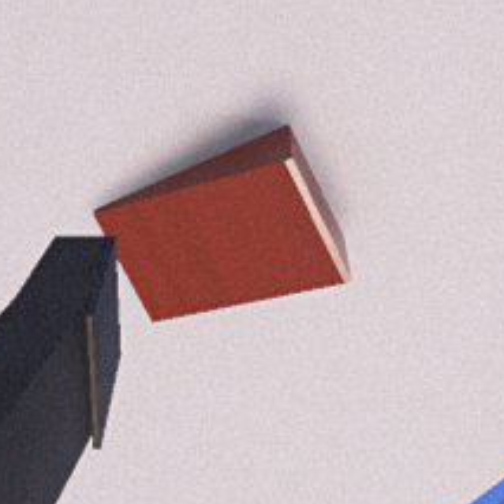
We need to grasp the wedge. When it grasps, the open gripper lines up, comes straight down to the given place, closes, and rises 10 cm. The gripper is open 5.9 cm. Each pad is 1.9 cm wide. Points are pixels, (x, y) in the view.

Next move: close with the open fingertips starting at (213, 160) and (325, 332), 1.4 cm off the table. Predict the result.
It's held firmly, and lifts cleanly.
